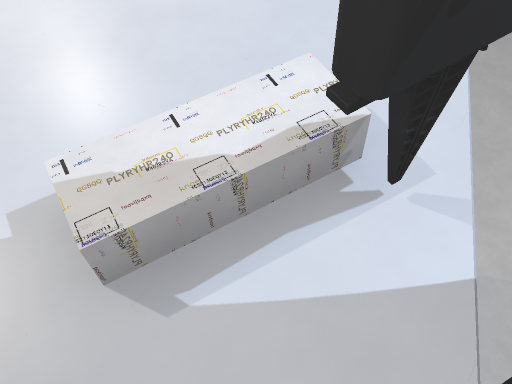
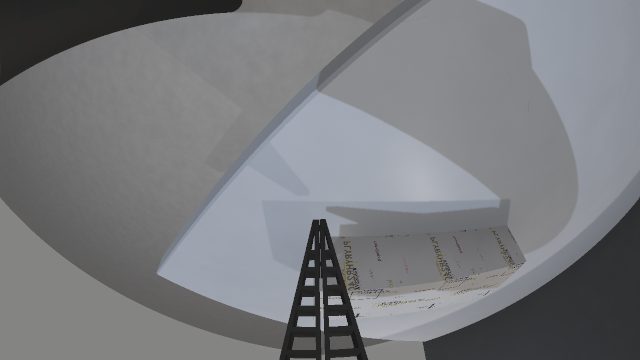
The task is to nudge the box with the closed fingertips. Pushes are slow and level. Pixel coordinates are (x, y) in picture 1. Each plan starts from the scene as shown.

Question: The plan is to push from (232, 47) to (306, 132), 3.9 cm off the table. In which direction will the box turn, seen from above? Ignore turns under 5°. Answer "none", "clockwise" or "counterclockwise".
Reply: clockwise

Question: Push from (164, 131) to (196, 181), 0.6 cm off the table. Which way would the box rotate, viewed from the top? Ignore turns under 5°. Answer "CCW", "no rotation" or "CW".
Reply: CCW

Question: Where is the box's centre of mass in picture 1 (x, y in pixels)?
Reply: (215, 159)

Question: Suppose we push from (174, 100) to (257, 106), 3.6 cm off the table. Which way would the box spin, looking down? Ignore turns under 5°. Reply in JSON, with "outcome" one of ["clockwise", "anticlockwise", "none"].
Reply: {"outcome": "clockwise"}

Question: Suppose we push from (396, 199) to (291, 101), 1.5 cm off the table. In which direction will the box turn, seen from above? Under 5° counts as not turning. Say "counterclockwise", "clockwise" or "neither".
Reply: counterclockwise

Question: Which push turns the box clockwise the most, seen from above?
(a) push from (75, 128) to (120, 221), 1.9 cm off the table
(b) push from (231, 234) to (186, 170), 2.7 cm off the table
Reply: (b)

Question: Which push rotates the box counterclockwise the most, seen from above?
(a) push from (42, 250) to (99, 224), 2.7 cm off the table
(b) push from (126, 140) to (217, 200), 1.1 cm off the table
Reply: (b)

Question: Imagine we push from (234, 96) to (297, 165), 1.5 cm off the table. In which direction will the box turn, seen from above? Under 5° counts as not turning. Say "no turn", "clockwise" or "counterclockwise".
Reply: clockwise

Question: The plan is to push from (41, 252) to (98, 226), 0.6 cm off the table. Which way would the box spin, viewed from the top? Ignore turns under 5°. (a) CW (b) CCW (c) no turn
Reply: c

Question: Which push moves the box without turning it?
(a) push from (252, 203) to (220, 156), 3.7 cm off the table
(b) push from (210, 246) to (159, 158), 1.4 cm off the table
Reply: (a)
